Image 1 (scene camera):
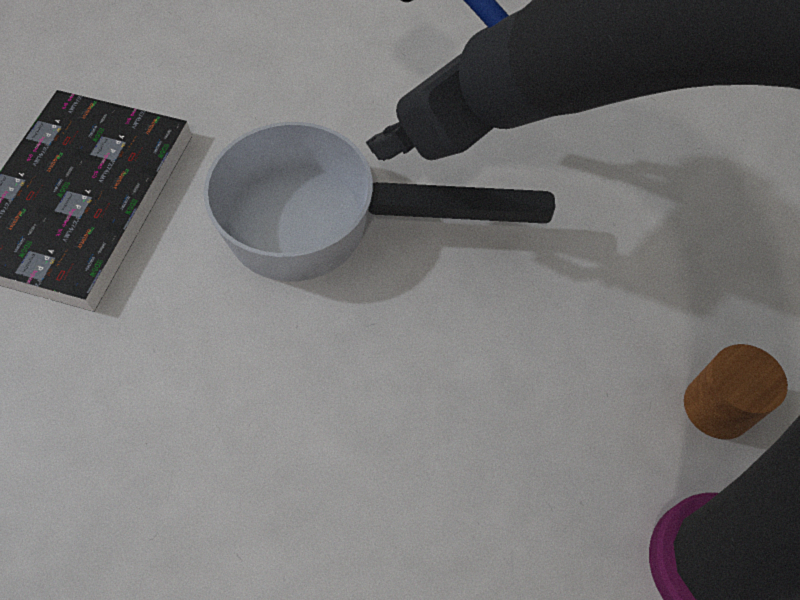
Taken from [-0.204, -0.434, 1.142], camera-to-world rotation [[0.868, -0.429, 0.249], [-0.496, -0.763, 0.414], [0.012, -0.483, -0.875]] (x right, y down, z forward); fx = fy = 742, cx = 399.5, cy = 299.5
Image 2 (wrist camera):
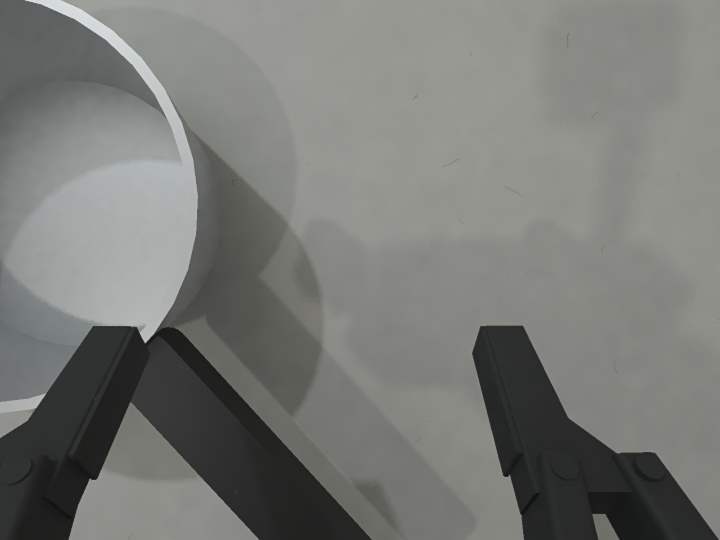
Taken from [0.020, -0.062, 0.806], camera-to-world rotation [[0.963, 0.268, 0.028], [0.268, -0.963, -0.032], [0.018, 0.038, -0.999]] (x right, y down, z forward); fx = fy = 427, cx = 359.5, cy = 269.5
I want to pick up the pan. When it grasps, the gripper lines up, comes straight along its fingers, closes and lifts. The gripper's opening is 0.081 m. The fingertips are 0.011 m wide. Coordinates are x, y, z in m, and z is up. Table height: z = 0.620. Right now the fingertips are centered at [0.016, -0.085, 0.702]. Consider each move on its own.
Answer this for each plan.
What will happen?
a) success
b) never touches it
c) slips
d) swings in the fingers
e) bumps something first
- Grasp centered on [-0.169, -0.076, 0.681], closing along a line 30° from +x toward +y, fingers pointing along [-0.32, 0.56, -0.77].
b
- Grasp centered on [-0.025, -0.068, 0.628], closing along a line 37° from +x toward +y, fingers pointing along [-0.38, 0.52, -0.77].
e
